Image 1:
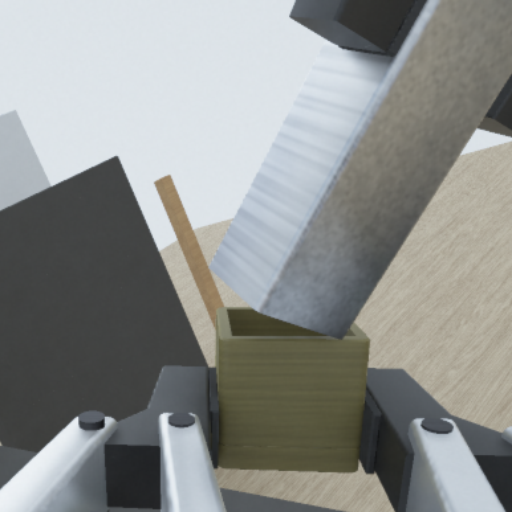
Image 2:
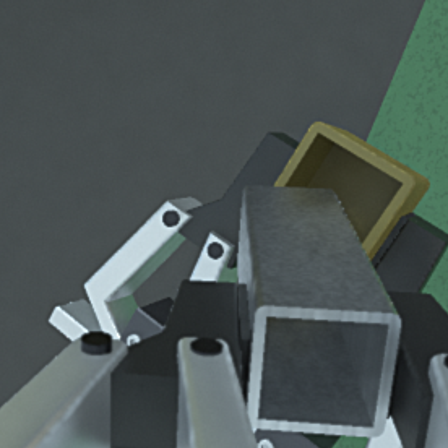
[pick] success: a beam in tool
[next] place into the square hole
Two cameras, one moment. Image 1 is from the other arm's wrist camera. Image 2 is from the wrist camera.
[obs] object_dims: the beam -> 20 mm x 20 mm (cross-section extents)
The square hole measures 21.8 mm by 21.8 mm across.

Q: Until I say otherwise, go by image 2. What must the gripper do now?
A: Swing the beam's back end 20° left and 16° up in the image, pivoting on its tip. Turn it 26° clockwise, as seen from its back end. Move the beam 8.8 mm right and 6.9 mm up in the image. Then slide it straight in.
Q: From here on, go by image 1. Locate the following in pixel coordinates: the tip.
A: (273, 302)
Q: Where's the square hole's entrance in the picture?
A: (285, 321)
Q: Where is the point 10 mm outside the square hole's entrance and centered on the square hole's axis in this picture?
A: (288, 271)
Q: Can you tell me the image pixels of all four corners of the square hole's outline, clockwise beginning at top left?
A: (226, 309), (331, 308), (356, 336), (231, 335)
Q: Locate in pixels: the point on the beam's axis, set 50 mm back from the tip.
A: (439, 11)
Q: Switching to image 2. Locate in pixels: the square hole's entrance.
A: (332, 199)
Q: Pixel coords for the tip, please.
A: (285, 230)
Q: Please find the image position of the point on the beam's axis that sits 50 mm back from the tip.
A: (309, 328)
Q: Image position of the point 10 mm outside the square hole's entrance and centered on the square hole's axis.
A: (321, 199)
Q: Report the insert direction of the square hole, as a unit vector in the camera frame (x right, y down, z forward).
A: [0.47, -0.07, 0.88]
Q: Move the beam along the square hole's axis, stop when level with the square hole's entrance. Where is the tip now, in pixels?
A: (293, 229)
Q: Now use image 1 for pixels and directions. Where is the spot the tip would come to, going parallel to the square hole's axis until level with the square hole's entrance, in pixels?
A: (271, 335)
